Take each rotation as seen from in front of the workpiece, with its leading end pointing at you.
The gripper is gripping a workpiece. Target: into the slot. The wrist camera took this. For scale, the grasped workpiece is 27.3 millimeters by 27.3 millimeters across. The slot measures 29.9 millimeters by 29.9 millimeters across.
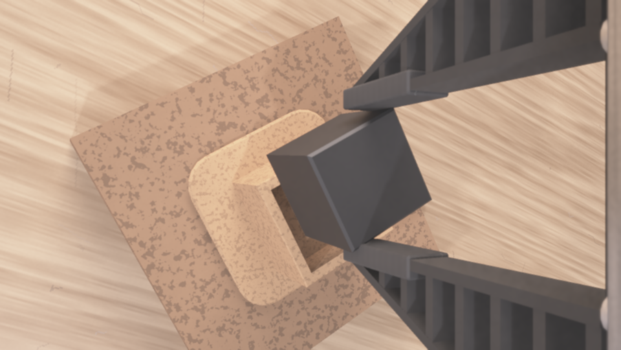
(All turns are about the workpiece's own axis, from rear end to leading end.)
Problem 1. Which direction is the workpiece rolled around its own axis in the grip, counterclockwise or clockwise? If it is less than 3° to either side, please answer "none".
Clockwise

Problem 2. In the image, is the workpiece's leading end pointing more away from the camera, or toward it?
Away
